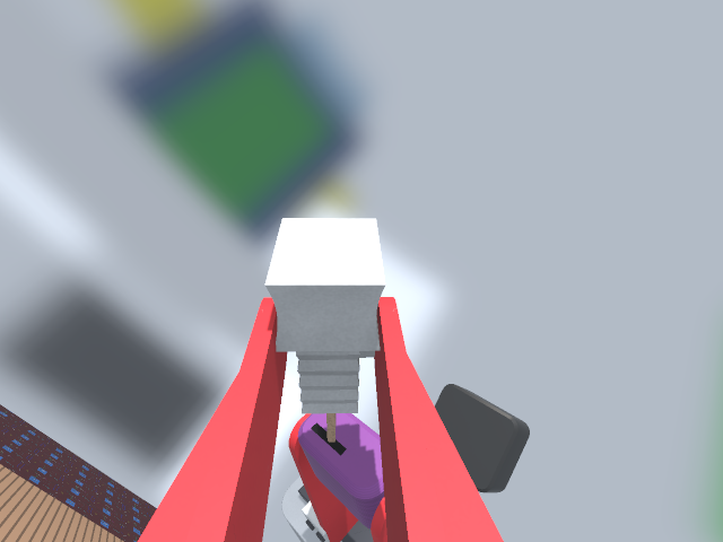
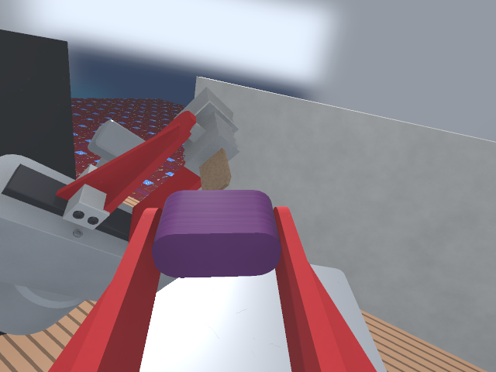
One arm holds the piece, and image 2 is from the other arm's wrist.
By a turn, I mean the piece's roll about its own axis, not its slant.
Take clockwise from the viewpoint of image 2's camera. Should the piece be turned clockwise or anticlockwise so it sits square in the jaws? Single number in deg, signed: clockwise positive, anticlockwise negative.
0
